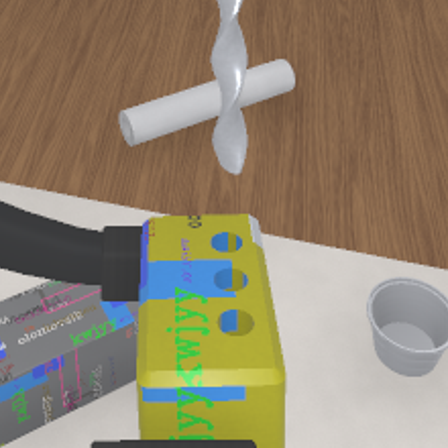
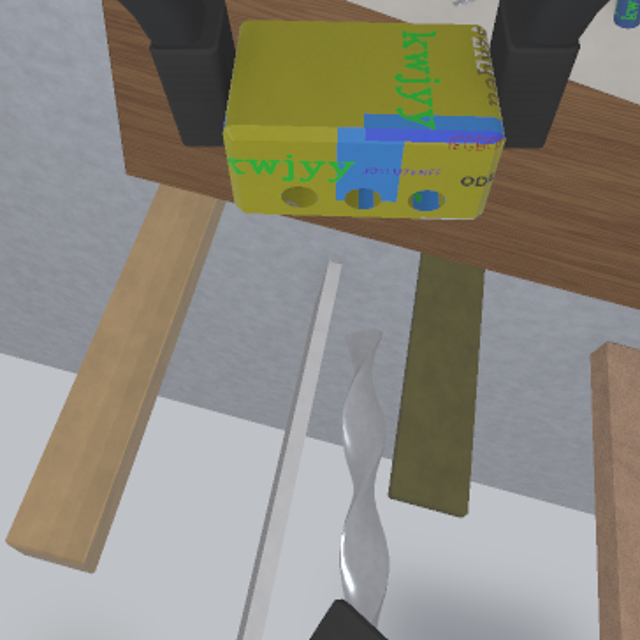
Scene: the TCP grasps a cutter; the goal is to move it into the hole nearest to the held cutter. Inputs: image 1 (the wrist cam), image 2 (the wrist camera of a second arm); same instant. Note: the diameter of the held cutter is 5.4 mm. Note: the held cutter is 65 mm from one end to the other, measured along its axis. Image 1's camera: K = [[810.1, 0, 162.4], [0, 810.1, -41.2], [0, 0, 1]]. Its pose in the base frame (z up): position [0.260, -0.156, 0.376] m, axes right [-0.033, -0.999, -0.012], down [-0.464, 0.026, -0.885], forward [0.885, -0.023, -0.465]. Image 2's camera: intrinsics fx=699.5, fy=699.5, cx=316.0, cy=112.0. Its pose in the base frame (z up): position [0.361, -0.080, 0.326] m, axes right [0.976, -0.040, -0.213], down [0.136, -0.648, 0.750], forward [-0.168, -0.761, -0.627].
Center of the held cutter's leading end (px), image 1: (229, 165)
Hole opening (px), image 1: (230, 279)
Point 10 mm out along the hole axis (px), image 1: (230, 227)
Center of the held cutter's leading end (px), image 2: (363, 334)
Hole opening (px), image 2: (362, 199)
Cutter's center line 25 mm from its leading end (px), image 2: (364, 558)
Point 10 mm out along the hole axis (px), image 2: (363, 257)
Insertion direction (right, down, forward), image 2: [0.04, -0.75, 0.66]
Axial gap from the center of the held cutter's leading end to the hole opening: 21.3 mm
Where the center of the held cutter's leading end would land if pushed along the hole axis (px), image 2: (362, 199)
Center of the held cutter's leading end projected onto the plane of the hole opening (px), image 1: (230, 279)
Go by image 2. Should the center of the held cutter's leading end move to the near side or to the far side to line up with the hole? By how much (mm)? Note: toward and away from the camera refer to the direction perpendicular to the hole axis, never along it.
0.0 mm
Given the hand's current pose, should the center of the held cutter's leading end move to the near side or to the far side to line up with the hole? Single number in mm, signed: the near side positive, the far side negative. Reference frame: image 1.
0.0
